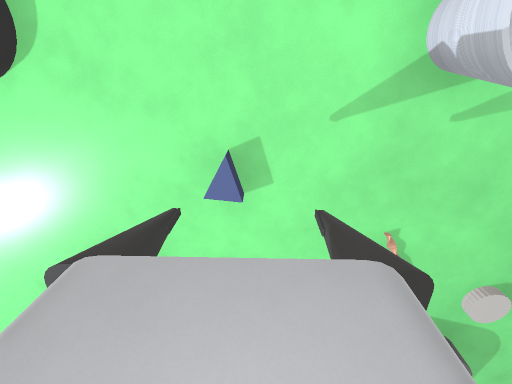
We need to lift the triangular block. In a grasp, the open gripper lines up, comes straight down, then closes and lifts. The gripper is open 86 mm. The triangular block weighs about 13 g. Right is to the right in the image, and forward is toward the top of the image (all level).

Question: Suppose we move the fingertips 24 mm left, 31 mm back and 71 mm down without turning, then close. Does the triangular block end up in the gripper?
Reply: No

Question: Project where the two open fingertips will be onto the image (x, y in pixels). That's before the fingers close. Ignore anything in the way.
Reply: [181, 204] and [272, 205]

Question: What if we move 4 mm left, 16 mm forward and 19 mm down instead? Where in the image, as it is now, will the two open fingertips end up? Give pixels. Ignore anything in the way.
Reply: [179, 177] and [305, 178]

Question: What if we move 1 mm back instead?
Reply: [181, 213] and [314, 214]
